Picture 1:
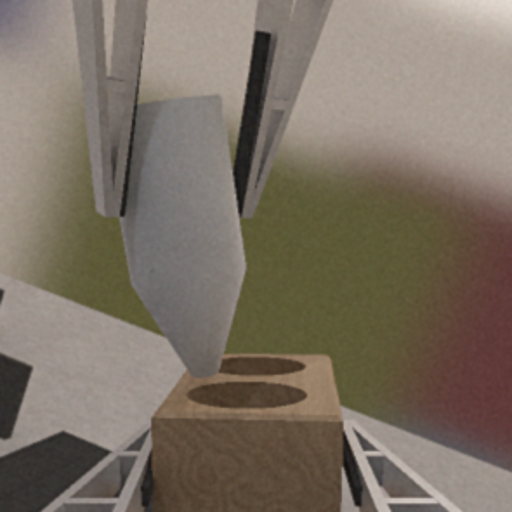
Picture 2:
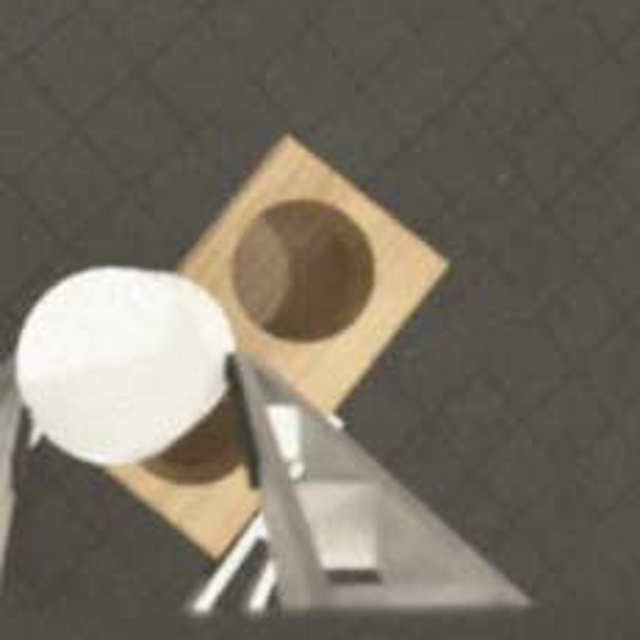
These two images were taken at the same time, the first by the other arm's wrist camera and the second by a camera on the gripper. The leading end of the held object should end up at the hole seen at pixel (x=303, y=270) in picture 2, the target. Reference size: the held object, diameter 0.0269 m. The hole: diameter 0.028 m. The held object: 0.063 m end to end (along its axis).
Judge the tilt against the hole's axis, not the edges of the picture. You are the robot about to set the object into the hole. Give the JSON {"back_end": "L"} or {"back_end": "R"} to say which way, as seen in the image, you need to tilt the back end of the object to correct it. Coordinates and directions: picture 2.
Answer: {"back_end": "R"}
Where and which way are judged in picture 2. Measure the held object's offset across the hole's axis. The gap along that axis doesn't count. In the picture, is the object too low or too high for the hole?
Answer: It's too low in the picture.
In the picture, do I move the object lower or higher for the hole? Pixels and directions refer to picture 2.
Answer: Move it higher in the picture.
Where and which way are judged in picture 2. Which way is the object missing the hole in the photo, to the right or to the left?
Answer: It's missing it to the left.
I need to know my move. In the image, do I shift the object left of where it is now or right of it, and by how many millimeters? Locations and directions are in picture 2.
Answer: Right of it, 25.0 mm
